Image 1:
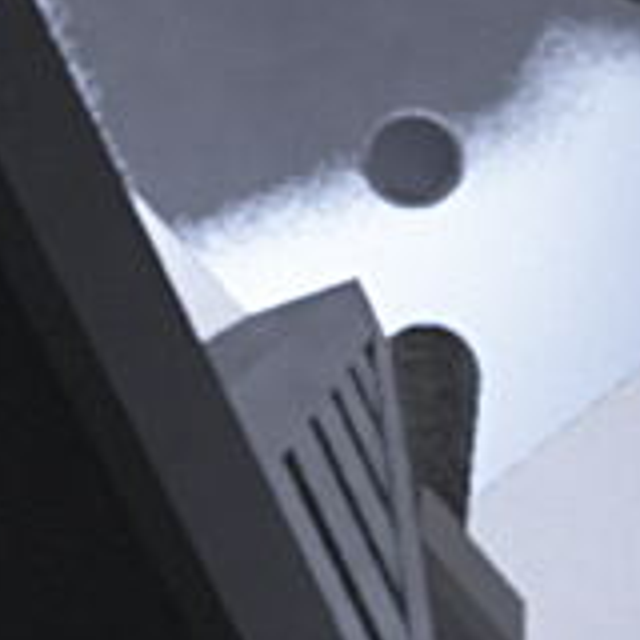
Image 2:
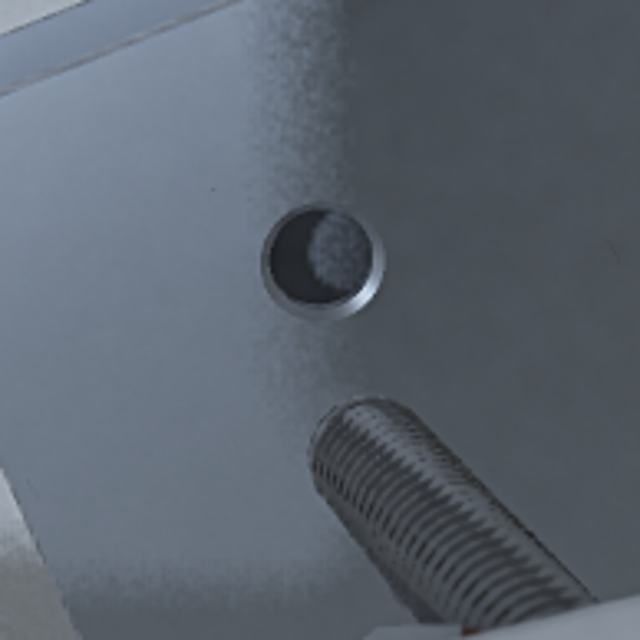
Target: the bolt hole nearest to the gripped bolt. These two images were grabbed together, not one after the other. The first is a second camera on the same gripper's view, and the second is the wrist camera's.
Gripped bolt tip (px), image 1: (427, 373)
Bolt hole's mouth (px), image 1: (413, 160)
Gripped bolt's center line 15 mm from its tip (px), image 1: (412, 445)
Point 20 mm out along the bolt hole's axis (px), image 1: (413, 239)
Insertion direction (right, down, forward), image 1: [0.05, -0.19, 0.98]
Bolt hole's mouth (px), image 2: (322, 262)
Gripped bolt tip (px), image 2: (364, 451)
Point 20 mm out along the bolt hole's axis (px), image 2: (351, 338)
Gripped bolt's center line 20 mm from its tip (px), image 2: (474, 577)
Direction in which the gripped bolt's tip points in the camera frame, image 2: [-0.31, -0.18, 0.93]
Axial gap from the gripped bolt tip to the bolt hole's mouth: 41.6 mm
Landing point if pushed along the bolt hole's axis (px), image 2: (302, 267)
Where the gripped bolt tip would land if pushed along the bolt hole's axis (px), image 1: (423, 174)

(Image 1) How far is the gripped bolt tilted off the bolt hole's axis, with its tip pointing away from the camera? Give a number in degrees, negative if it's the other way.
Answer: 10

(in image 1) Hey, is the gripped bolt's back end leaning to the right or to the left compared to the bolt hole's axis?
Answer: Left

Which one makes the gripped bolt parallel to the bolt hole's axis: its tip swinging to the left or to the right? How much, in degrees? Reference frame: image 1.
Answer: Left, 4 degrees

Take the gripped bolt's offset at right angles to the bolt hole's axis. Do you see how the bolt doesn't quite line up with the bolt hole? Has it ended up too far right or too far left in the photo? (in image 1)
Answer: It's ended up too far right.

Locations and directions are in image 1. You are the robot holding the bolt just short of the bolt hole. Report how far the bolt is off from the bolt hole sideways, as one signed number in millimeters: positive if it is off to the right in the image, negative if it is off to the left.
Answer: +1.0 mm

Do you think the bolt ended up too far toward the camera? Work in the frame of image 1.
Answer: No
